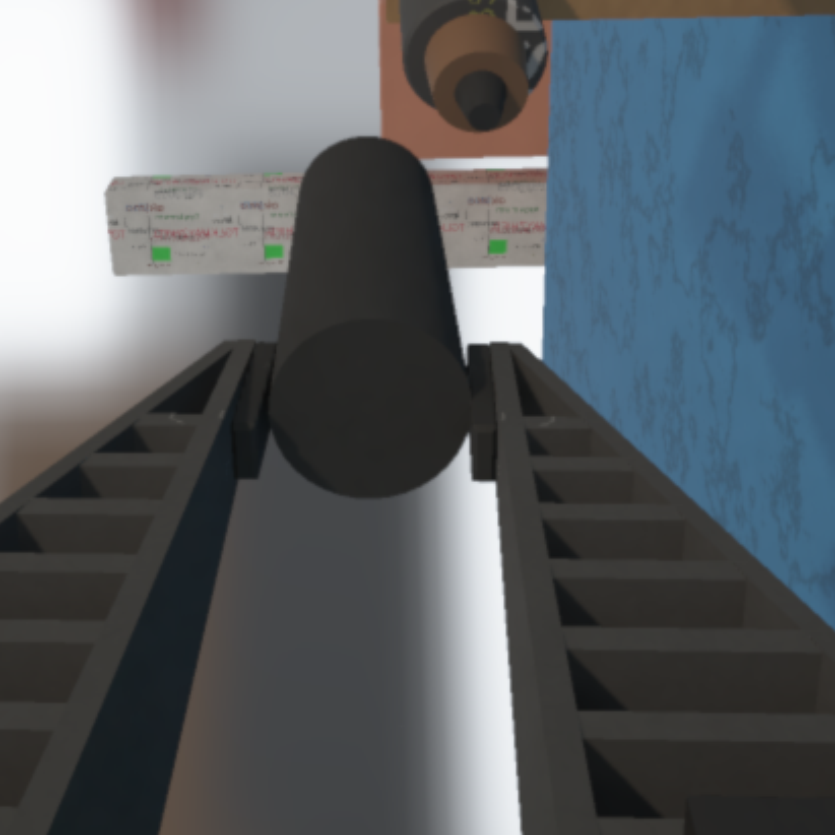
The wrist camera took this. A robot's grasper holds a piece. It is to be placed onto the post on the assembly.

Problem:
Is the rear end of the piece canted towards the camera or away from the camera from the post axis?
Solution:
Towards
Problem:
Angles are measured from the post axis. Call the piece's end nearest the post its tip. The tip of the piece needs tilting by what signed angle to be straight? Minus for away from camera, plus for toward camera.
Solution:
+17.0°
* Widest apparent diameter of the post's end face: 33 px
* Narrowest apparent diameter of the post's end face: 27 px
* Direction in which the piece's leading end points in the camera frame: [-0.03, -0.30, 0.95]
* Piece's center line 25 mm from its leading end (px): (367, 271)
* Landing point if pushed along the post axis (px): (366, 187)
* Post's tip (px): (484, 117)
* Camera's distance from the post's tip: 16.3 cm
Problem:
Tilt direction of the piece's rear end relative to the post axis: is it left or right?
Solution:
Right
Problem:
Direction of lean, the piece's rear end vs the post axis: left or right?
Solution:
Right
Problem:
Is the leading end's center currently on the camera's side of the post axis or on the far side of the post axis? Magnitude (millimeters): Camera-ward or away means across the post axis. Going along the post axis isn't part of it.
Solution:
10.4 mm to the far side
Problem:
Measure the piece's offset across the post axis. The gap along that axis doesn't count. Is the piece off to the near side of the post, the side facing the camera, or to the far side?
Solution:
far
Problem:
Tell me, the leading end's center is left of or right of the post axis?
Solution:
Left
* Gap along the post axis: 3.1 mm
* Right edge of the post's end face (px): (501, 116)
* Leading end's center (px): (366, 200)
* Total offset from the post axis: 20.2 mm
